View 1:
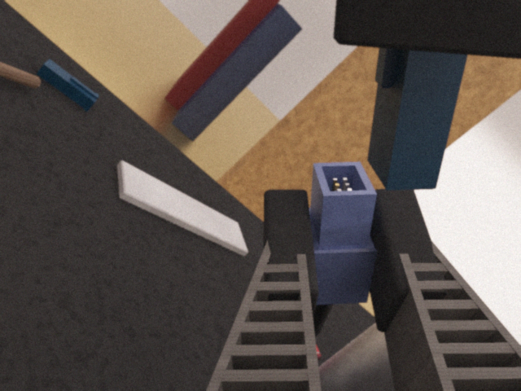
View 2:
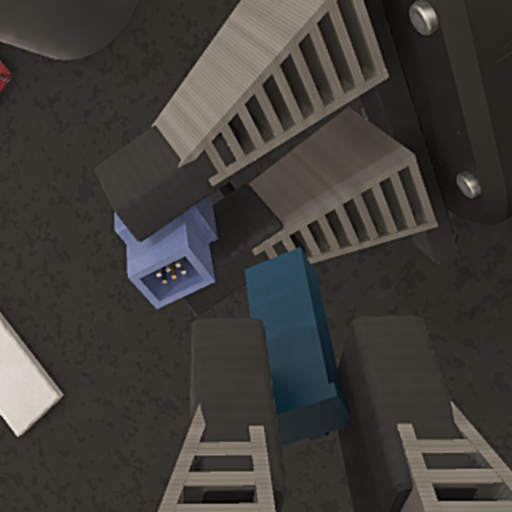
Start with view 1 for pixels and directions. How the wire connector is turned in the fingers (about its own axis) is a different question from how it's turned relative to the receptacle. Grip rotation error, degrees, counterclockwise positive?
+30°
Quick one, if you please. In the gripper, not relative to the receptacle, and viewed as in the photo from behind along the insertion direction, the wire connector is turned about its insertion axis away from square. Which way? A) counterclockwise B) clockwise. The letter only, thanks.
A
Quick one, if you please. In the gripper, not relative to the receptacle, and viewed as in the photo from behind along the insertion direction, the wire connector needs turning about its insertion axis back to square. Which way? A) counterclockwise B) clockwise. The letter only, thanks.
B
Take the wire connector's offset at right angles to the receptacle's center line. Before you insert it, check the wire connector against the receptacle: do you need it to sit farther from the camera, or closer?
Farther
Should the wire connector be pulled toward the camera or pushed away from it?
pushed
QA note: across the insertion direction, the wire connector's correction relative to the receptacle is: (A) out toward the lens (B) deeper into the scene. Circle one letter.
B
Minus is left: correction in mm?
-8.6 mm
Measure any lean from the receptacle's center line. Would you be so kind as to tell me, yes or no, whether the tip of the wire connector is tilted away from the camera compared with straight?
No
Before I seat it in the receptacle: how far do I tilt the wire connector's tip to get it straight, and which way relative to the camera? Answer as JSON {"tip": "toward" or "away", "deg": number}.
{"tip": "away", "deg": 4}
